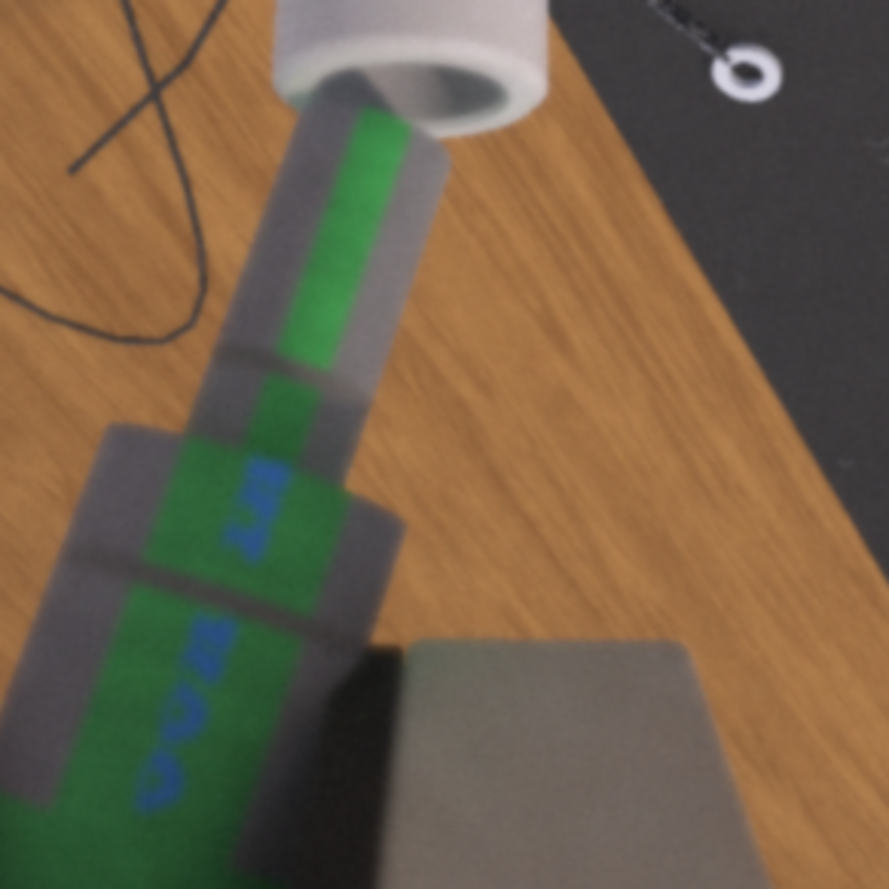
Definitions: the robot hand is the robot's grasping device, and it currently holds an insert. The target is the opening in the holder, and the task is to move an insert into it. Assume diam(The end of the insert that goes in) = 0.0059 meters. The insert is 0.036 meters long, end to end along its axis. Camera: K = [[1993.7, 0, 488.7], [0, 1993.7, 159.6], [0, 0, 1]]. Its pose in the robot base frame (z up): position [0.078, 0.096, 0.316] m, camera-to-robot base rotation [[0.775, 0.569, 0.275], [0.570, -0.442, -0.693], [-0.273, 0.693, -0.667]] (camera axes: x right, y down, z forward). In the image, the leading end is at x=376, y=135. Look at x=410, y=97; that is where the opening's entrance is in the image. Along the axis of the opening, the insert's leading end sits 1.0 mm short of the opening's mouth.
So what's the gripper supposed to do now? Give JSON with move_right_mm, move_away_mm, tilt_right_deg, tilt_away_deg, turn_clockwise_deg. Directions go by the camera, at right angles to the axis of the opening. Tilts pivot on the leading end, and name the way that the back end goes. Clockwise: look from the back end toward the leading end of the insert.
{"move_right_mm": 1.2, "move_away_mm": -1.5, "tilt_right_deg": 17, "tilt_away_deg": 0, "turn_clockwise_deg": 0}
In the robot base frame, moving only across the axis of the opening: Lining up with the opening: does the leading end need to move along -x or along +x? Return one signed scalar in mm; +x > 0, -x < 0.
0.3
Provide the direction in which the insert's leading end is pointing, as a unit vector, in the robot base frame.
[-0.20, 0.36, -0.91]
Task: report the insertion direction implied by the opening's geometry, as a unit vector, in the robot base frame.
[-0.45, 0.21, -0.87]
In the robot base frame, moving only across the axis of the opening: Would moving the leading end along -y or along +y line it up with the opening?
+y
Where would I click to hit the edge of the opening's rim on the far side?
x=408, y=127
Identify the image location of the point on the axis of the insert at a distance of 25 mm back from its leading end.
x=139, y=814
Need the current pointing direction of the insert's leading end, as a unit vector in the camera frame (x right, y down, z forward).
[0.30, -0.90, 0.31]
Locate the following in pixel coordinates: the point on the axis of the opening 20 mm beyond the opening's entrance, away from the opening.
x=396, y=662
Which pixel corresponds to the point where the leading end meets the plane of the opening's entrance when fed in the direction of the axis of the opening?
x=377, y=110
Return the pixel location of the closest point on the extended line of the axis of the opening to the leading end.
x=409, y=122
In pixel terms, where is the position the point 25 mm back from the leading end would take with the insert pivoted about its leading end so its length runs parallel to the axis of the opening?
x=355, y=850
